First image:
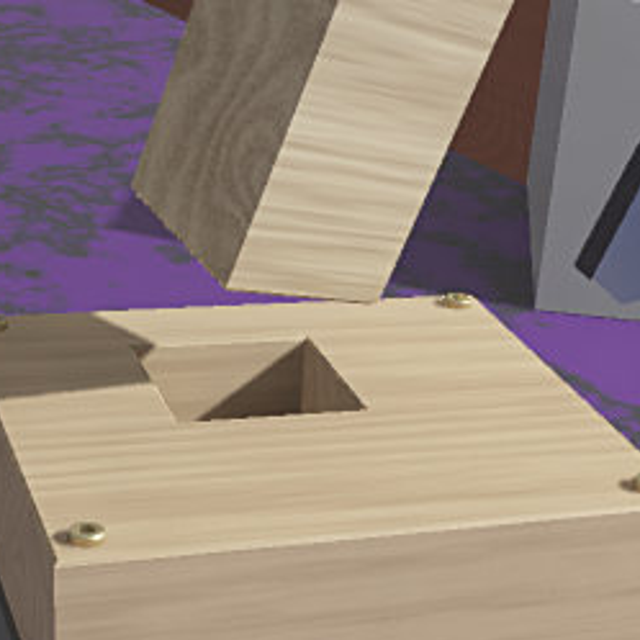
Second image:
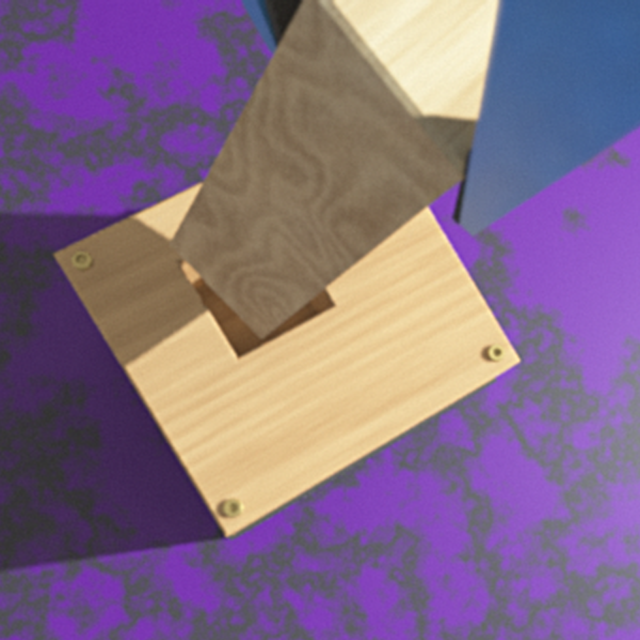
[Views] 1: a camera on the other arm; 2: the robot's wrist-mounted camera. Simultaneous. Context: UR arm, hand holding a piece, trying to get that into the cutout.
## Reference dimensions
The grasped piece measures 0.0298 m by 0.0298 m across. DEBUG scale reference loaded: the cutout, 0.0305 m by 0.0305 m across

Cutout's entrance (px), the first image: (245, 376)
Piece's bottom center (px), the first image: (253, 250)
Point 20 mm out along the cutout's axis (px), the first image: (251, 257)
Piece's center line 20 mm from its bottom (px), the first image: (300, 131)
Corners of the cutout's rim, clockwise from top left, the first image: (132, 345), (305, 336), (364, 408), (178, 421)
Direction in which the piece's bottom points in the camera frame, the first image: [-0.40, 0.75, 0.53]
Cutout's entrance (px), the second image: (257, 283)
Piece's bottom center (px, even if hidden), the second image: (256, 256)
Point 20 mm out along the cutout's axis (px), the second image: (255, 258)
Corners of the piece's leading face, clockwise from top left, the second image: (173, 246), (253, 179), (331, 265), (260, 334)
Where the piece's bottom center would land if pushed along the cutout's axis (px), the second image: (258, 283)
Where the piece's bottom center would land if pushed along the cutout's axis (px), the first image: (247, 376)
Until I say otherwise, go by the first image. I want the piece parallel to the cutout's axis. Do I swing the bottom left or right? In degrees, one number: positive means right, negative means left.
18.2
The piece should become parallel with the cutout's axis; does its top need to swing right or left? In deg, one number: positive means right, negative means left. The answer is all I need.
-18.2
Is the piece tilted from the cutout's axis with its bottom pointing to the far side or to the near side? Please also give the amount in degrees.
2.8 deg to the far side
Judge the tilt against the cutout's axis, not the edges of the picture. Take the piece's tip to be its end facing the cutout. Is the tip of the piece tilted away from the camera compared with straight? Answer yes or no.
yes
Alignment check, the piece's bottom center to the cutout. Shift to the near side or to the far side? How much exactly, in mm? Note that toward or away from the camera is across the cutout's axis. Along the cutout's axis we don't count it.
0.1 mm to the near side
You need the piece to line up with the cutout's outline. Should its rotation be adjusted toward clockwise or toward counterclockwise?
It should be adjusted toward clockwise.
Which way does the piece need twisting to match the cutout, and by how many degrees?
Clockwise, 16.7°
